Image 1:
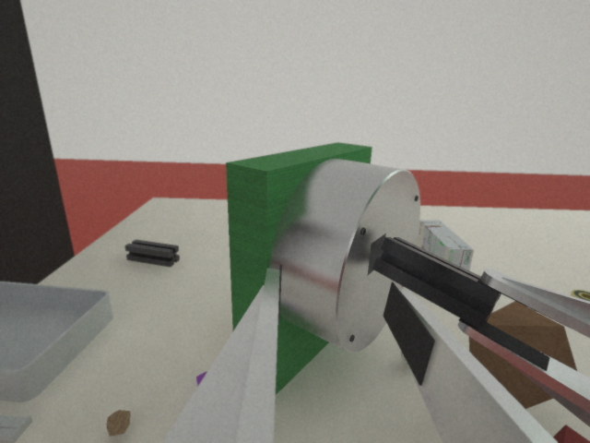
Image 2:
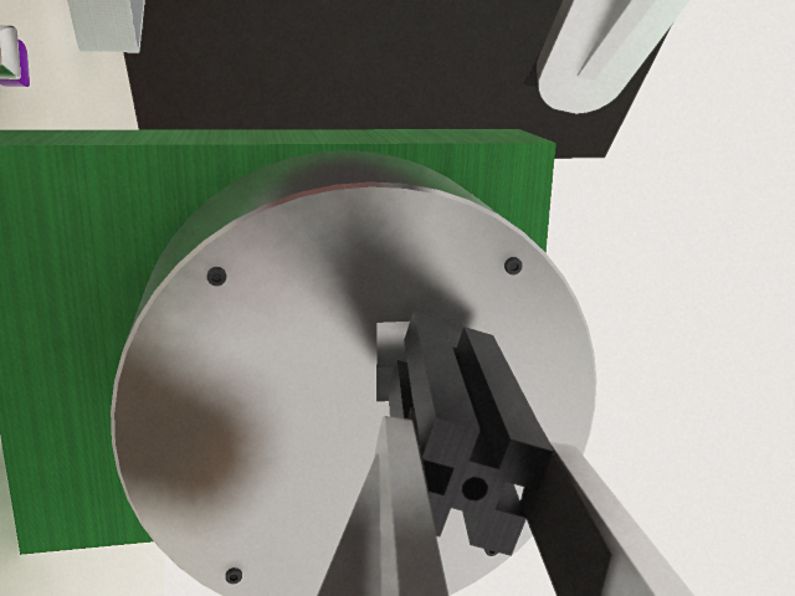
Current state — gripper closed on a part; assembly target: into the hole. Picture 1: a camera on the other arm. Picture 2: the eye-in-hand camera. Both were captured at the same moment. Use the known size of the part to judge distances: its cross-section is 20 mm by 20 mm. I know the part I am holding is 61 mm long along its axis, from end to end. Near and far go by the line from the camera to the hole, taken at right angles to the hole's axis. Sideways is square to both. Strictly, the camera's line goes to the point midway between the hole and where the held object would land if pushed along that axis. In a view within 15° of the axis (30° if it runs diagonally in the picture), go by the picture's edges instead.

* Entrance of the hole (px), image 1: (376, 254)
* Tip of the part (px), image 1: (385, 252)
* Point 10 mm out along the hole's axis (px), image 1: (392, 258)
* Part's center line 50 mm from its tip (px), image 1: (470, 296)
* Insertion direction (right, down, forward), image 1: [-0.80, -0.23, 0.55]
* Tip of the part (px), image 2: (440, 361)
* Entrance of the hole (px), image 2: (418, 360)
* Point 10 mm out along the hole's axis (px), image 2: (428, 377)
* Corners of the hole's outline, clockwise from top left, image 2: (377, 322), (462, 318), (458, 396), (376, 401)
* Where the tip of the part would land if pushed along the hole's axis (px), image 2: (434, 351)
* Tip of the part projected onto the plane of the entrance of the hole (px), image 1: (376, 249)
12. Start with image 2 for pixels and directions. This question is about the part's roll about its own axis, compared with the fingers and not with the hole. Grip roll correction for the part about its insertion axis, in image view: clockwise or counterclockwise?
counterclockwise
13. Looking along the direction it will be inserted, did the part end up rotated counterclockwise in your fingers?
No
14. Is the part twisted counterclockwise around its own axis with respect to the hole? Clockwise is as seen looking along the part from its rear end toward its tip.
No
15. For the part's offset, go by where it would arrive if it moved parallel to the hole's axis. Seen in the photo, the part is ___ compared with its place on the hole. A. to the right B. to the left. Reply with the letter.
A
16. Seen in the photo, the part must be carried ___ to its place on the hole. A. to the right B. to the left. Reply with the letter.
B
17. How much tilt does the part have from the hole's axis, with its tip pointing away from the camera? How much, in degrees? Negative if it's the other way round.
8
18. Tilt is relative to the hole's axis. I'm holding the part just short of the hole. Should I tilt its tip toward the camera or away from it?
Toward the camera.
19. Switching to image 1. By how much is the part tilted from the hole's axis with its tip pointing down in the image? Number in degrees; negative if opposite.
-10
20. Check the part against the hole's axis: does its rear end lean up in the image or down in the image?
Down
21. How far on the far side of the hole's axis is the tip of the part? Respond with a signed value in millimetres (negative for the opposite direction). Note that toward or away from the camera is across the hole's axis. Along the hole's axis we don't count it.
-3.7
